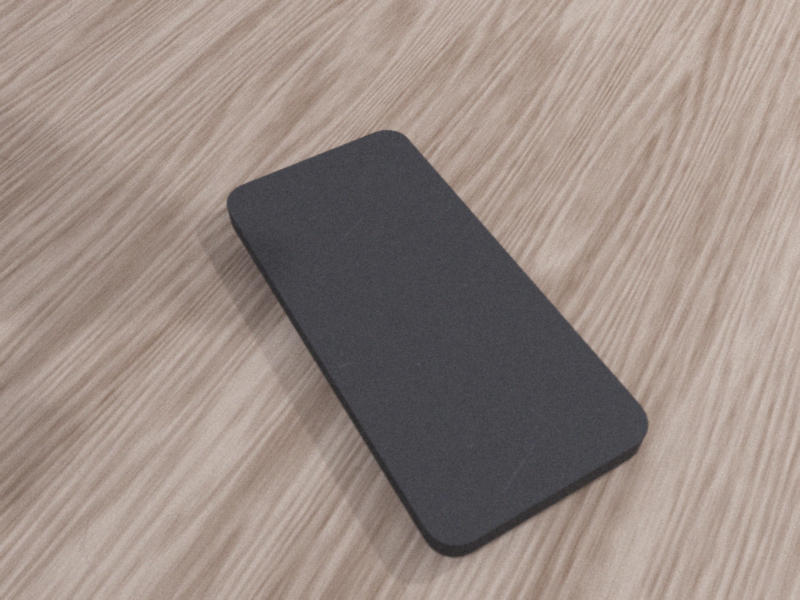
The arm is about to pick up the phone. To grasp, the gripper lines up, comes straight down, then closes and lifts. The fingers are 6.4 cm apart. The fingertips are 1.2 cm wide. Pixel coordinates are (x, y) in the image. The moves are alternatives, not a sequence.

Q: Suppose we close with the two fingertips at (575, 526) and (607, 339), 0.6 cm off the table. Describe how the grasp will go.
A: It slips out as the fingers close.

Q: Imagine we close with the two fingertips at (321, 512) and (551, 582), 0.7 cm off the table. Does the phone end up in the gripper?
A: No
